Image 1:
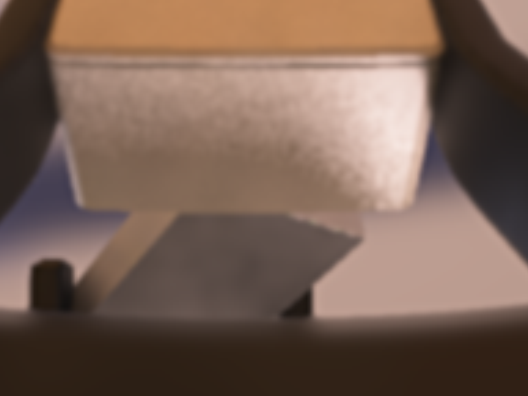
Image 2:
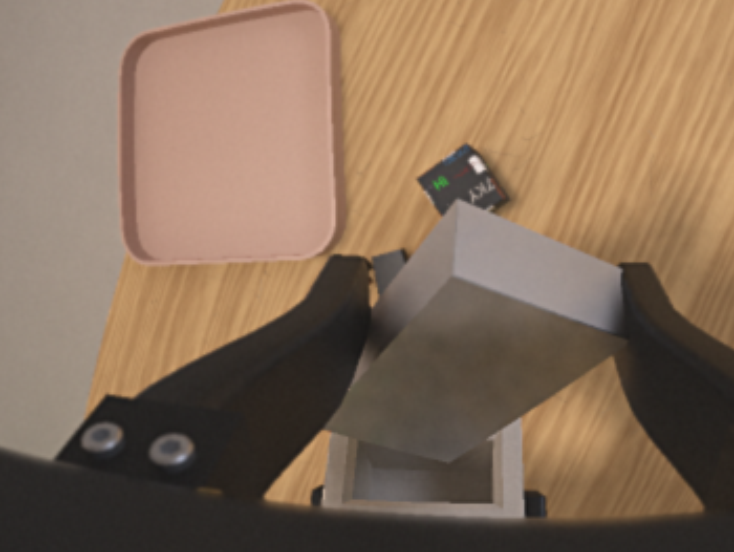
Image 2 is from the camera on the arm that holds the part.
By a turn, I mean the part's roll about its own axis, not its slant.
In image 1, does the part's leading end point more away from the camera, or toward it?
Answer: Toward
